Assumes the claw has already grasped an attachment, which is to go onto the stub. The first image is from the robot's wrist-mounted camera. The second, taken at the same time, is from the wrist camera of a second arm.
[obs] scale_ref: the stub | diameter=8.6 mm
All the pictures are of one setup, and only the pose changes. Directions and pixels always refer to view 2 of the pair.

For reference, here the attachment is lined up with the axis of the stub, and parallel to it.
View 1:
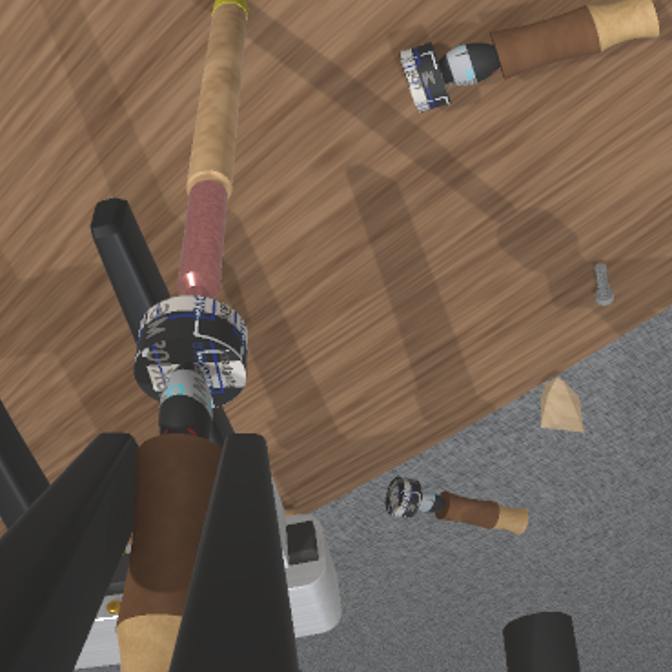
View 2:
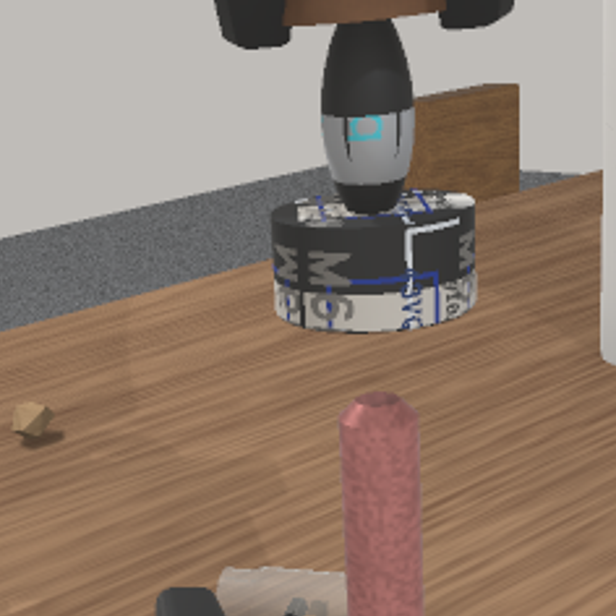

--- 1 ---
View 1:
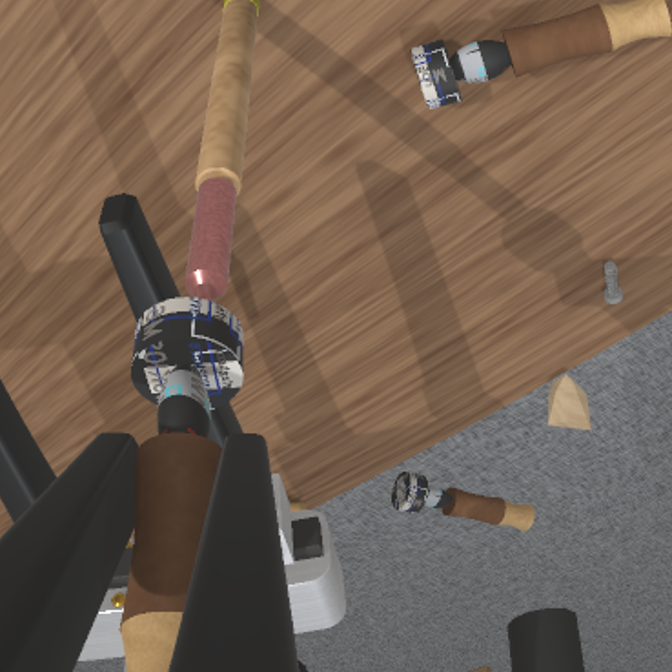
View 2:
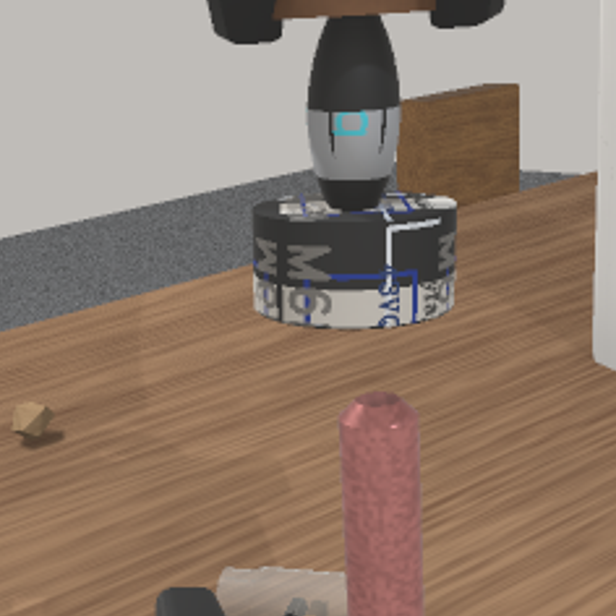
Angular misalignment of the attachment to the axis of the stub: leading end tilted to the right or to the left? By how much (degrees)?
left, 3°
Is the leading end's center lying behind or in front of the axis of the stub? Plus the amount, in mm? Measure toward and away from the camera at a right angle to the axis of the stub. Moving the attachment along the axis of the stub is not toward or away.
in front, 1 mm
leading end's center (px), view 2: (352, 306)
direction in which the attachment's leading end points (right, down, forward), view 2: [0.05, 0.95, 0.30]

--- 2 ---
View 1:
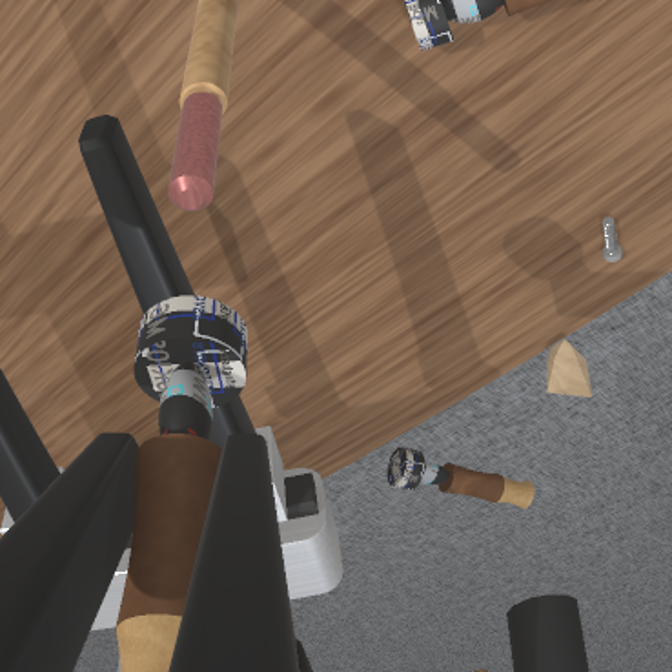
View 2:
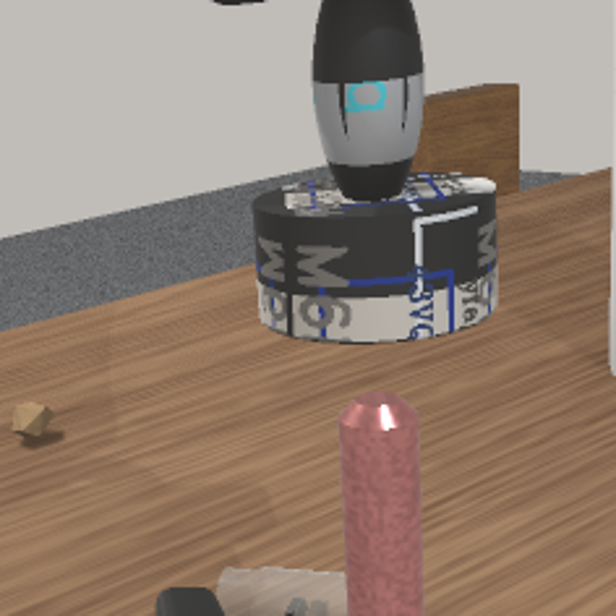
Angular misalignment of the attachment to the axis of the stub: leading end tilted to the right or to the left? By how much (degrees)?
0°
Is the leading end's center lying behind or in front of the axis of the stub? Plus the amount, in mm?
in front, 20 mm
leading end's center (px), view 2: (375, 311)
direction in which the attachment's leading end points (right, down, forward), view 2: [0.10, 0.94, 0.32]

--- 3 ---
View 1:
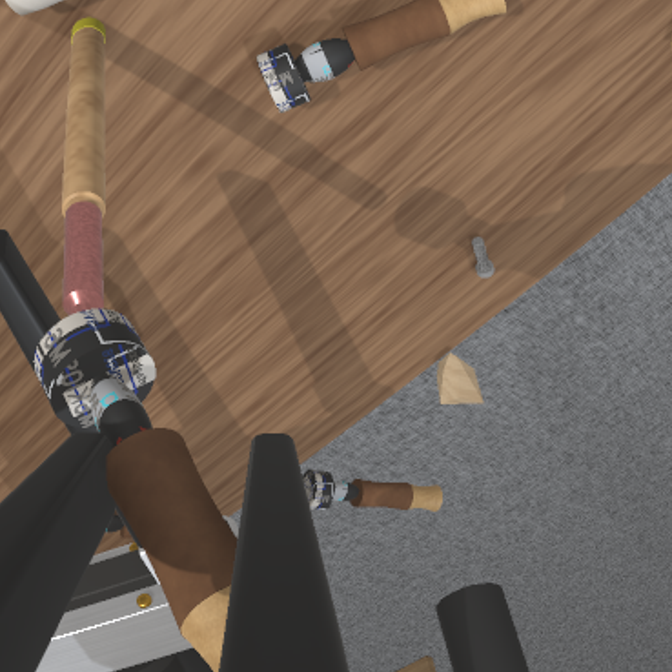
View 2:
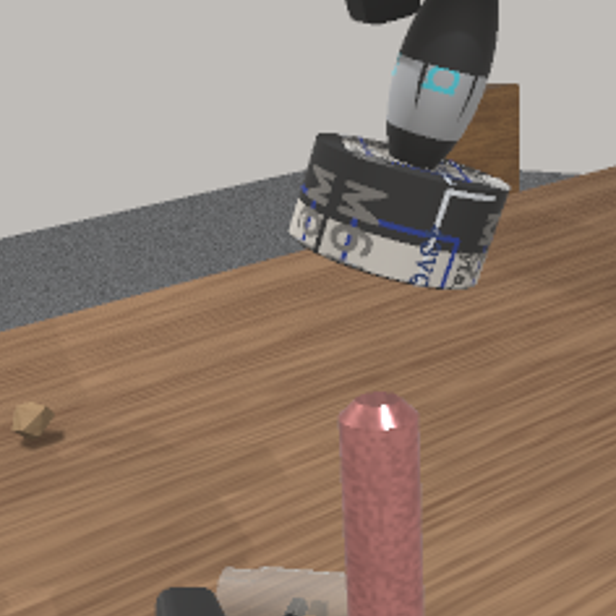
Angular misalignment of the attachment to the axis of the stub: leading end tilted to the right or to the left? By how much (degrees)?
left, 19°
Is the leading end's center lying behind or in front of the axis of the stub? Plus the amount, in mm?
behind, 4 mm
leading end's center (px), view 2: (381, 257)
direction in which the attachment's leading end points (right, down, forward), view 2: [-0.23, 0.90, 0.36]

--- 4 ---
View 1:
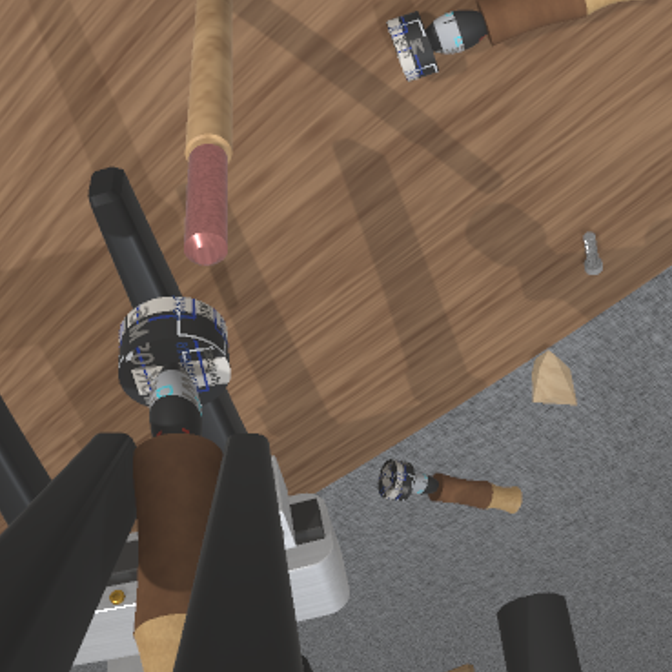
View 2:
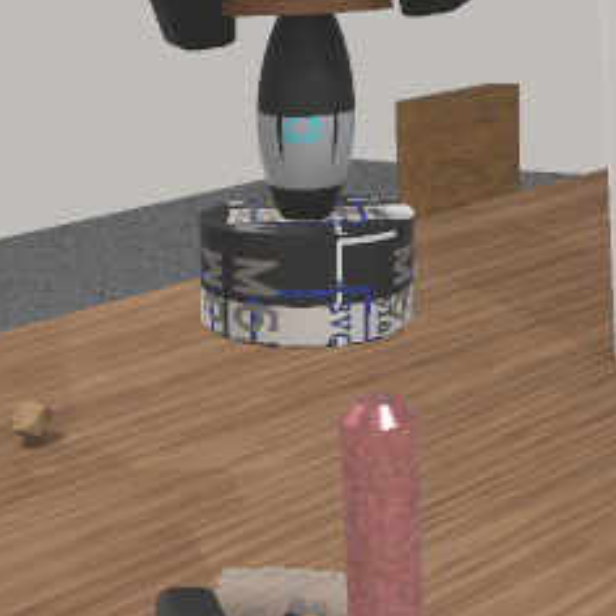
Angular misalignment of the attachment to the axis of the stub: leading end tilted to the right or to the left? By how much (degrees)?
left, 3°
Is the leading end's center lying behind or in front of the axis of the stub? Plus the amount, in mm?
in front, 9 mm
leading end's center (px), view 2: (305, 319)
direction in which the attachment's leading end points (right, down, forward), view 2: [0.05, 0.94, 0.33]

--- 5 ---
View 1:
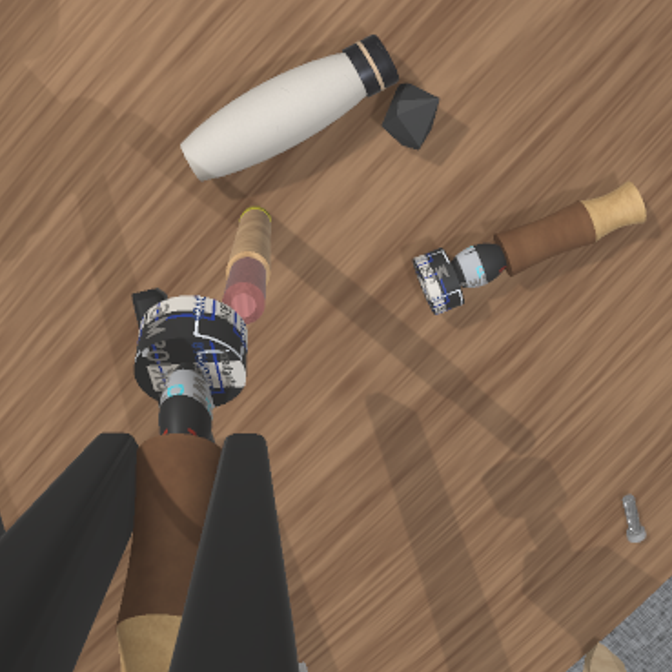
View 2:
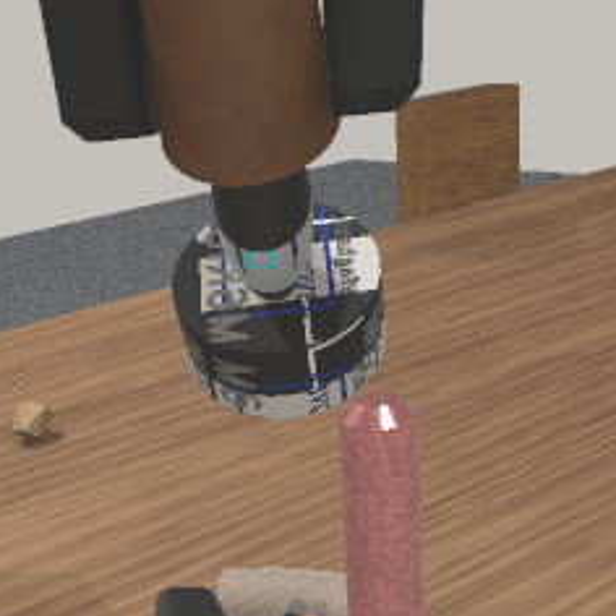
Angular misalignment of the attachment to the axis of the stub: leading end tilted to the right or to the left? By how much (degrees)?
right, 3°
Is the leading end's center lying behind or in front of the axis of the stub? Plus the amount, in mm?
in front, 3 mm
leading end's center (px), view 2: (285, 342)
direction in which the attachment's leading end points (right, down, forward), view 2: [0.21, 0.61, 0.76]
